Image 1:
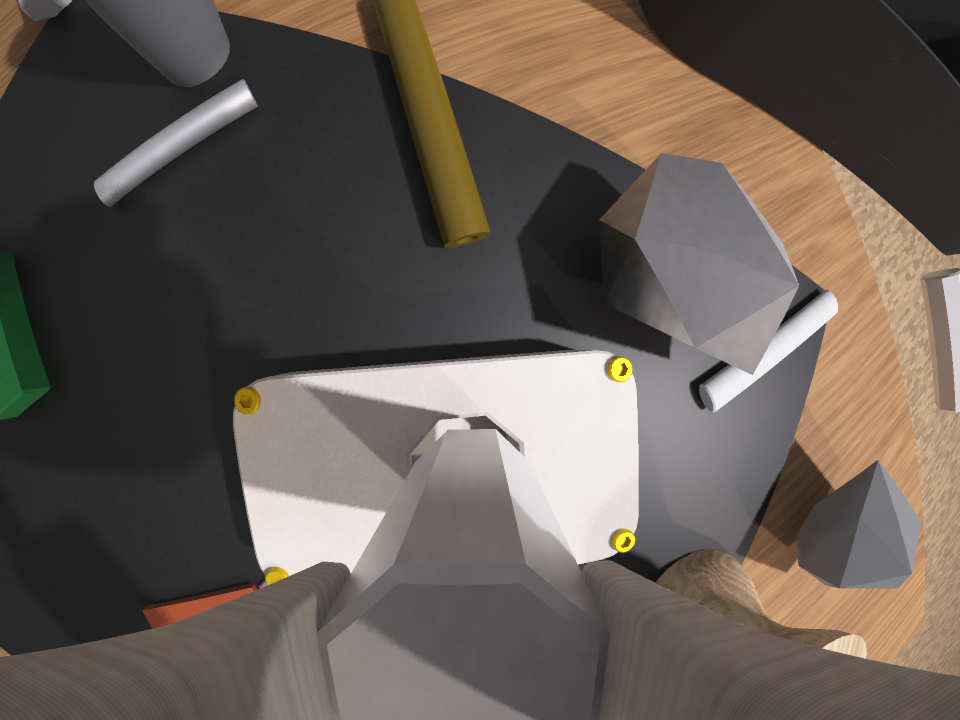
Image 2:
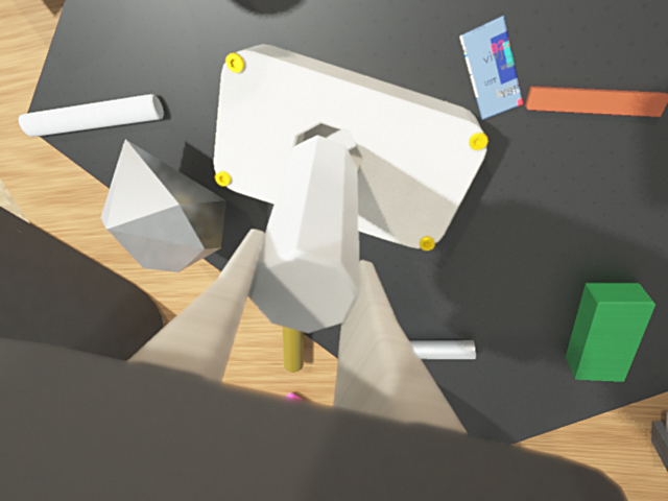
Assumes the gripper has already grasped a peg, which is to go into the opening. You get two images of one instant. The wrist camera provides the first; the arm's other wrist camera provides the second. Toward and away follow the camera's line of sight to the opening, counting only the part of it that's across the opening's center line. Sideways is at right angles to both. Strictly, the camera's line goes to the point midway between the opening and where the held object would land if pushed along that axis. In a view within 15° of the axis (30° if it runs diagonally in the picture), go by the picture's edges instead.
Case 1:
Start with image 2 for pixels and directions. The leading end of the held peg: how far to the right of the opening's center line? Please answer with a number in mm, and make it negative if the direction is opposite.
0

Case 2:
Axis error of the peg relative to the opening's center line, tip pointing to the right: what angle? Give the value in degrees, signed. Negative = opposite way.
-8
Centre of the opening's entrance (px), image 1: [467, 472]
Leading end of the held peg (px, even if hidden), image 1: [472, 483]
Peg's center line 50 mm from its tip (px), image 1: [468, 582]
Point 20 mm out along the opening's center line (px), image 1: [478, 496]
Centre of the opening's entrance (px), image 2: [325, 160]
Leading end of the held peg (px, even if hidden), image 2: [321, 169]
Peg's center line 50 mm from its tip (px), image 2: [310, 243]
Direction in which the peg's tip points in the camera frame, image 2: [0.04, -0.60, 0.80]
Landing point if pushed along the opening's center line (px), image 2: [326, 160]
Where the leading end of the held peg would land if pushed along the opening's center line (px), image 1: [467, 472]

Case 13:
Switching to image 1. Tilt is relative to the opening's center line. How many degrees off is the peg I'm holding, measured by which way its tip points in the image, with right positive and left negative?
7°

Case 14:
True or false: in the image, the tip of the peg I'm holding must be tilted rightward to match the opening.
False
